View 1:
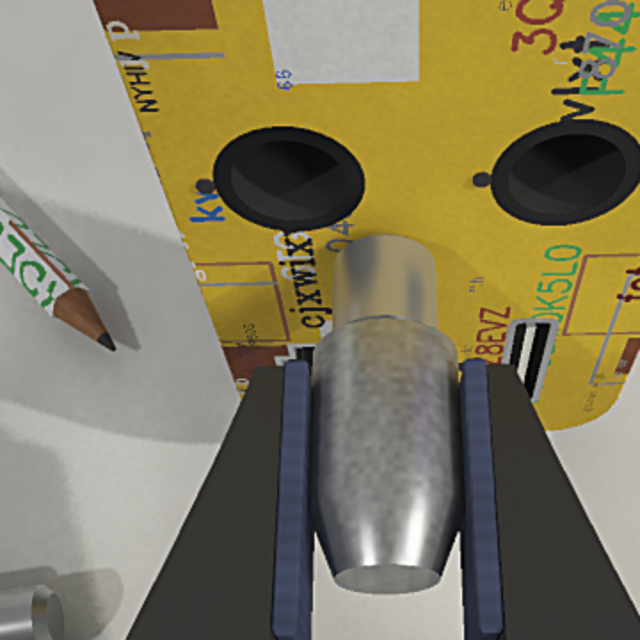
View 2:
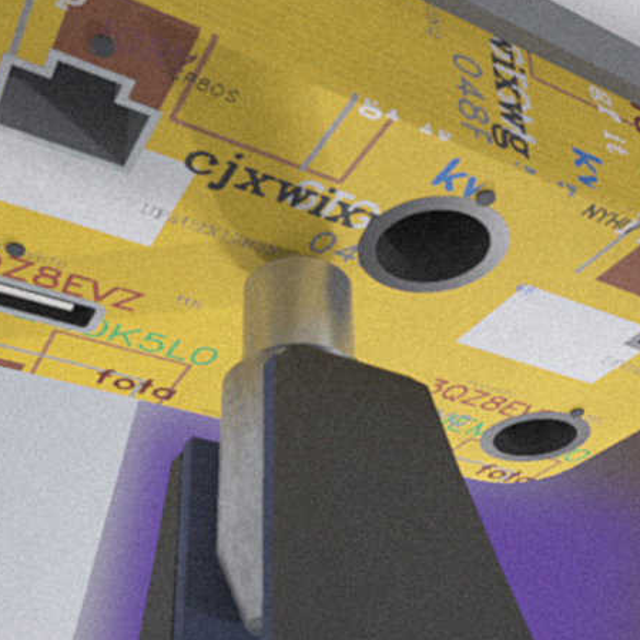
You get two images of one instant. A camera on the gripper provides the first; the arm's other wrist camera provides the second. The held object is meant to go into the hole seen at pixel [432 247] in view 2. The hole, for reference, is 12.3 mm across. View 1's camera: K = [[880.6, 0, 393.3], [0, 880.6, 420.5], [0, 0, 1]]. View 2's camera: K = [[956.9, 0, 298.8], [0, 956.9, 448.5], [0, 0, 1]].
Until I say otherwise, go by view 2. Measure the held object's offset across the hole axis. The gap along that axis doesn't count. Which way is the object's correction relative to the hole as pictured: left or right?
Right

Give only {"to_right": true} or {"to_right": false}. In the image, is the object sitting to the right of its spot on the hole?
{"to_right": false}

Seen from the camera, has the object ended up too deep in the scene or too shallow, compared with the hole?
Too deep
